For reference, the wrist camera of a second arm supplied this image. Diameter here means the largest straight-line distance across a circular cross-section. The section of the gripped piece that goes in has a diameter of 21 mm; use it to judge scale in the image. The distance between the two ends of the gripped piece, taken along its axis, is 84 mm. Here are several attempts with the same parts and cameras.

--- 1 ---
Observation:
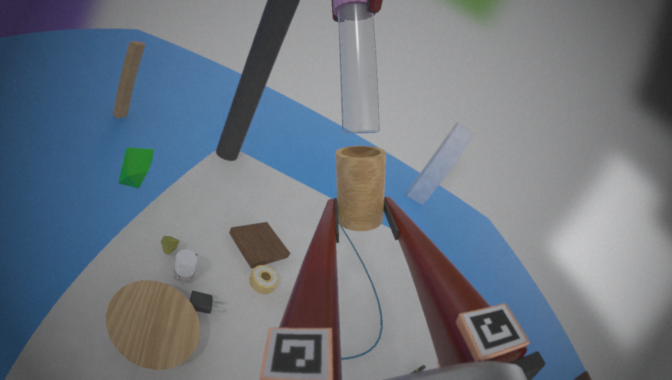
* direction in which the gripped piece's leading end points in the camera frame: [0.03, 0.98, 0.17]

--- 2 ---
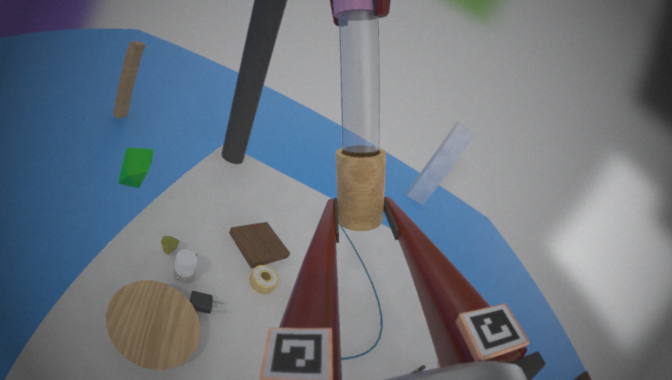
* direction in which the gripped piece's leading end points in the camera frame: [0.03, 0.92, 0.40]

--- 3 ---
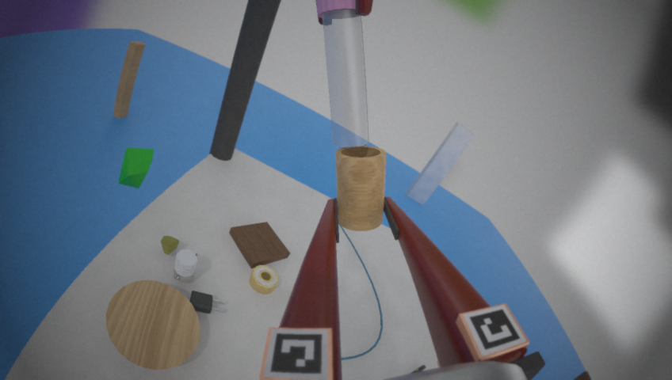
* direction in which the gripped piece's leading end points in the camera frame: [0.08, 0.90, 0.43]

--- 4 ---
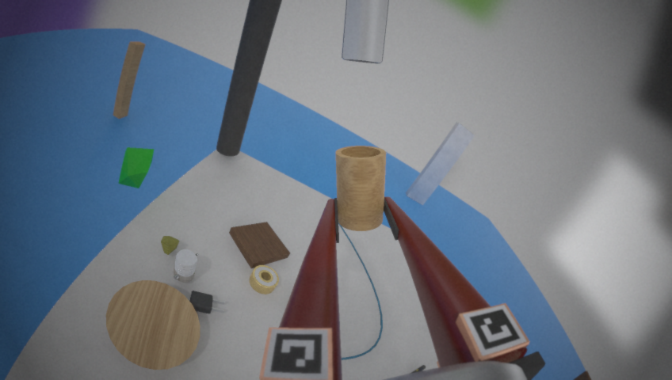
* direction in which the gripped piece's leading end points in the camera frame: [-0.07, 0.85, 0.53]

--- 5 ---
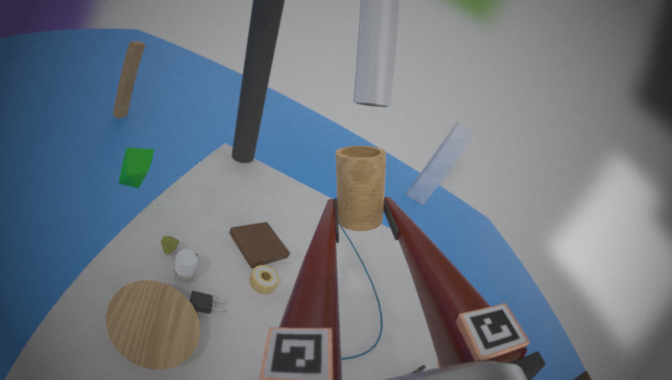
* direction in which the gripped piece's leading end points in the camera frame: [-0.06, 0.91, 0.42]

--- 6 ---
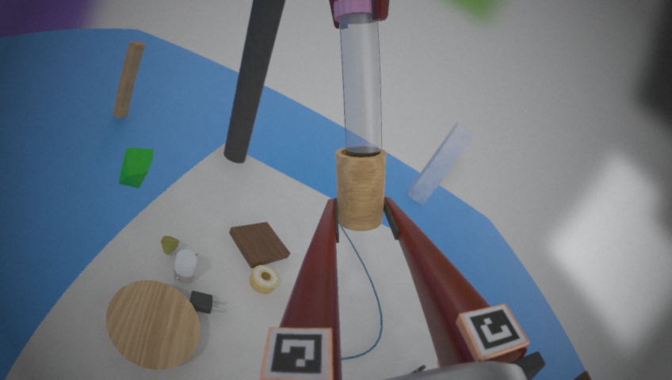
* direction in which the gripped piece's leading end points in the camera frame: [0.05, 0.93, 0.38]

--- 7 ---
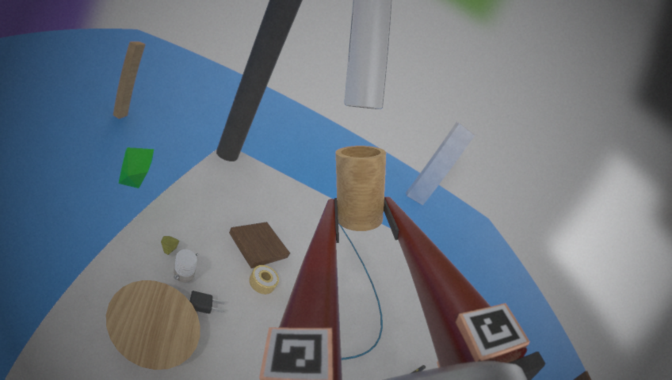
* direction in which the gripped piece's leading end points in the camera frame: [-0.08, 0.94, 0.34]

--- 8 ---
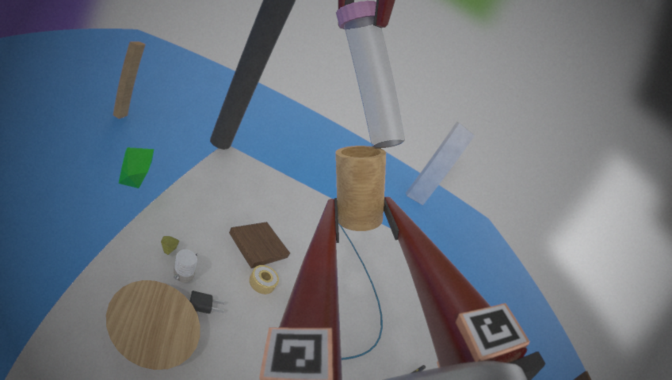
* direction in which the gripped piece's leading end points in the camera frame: [0.23, 0.91, 0.35]
